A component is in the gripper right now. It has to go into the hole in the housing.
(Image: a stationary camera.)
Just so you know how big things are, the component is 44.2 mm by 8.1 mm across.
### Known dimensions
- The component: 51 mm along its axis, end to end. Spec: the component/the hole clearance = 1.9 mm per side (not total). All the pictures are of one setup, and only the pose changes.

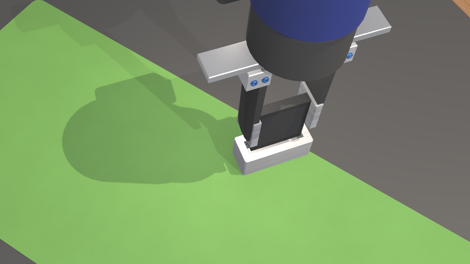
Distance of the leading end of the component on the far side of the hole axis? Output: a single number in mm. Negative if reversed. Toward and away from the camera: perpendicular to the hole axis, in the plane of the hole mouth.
-0.5

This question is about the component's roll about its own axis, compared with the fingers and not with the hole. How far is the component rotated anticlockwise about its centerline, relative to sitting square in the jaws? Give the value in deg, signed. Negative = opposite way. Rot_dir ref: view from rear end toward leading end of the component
0

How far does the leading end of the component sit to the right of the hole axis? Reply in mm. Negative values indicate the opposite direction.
0.0
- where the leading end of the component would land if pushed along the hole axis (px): (273, 139)

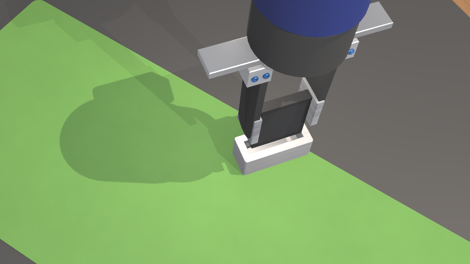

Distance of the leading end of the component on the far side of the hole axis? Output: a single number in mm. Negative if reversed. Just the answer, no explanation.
-0.1

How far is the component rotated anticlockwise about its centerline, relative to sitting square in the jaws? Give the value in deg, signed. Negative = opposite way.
0
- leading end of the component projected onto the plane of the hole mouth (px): (274, 139)

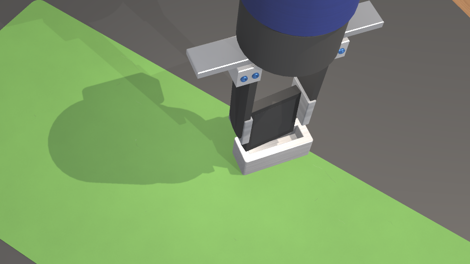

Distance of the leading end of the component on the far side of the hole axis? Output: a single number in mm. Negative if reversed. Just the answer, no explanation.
-4.0

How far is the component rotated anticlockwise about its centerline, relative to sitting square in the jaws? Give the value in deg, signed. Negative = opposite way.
6

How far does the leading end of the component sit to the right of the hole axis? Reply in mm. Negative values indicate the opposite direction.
-5.6
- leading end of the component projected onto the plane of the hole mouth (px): (266, 141)

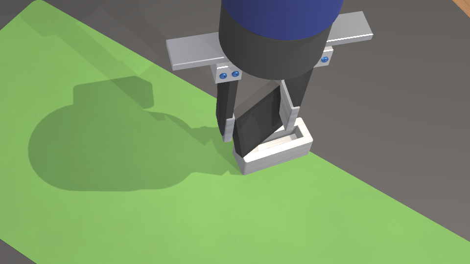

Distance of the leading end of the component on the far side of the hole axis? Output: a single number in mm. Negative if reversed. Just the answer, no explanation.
-8.7

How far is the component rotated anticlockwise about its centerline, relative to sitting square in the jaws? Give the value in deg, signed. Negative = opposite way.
27

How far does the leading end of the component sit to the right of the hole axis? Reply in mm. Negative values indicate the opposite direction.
-11.4
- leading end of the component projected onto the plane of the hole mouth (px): (258, 144)

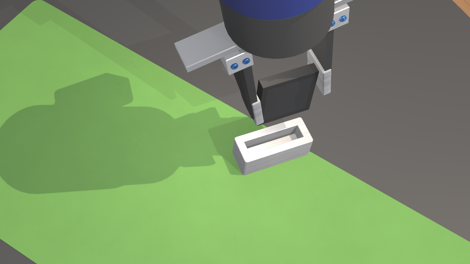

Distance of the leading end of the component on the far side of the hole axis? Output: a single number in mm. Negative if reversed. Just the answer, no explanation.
6.3

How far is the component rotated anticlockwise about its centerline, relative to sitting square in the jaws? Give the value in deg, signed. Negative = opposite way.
-2

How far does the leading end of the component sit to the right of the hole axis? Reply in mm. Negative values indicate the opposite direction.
0.6
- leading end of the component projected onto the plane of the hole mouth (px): (276, 132)
